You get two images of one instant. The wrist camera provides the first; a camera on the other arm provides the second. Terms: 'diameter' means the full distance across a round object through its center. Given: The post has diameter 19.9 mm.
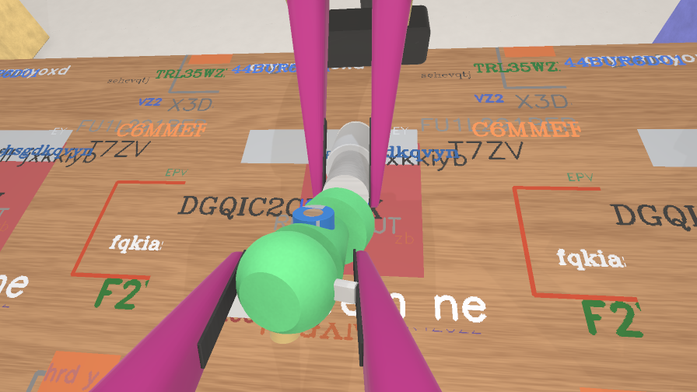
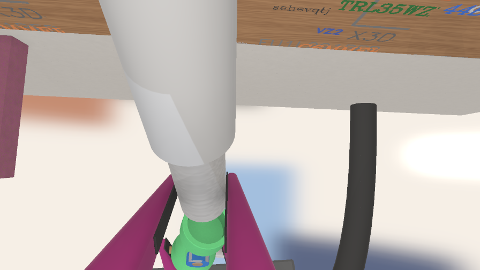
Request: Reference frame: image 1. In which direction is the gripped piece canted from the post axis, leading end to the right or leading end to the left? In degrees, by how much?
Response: right, 15 degrees

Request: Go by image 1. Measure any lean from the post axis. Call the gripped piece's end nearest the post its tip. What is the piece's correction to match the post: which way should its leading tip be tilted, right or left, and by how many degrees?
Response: Left, 15 degrees

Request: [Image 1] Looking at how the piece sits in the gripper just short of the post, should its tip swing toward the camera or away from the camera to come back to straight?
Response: Its tip should swing 3° away from the camera.

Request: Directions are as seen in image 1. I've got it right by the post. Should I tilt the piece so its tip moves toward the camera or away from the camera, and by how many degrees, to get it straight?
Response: Tip away from the camera, 3°
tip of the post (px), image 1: (345, 197)
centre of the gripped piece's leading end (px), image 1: (341, 220)
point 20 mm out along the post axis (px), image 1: (341, 216)
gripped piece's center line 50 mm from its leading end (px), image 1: (272, 298)
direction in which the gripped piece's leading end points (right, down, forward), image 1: [0.32, -0.33, 0.89]
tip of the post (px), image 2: (203, 200)
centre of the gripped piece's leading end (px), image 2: (207, 223)
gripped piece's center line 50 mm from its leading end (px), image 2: (191, 255)
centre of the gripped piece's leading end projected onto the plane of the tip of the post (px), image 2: (204, 200)
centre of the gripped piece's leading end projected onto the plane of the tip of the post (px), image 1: (345, 197)
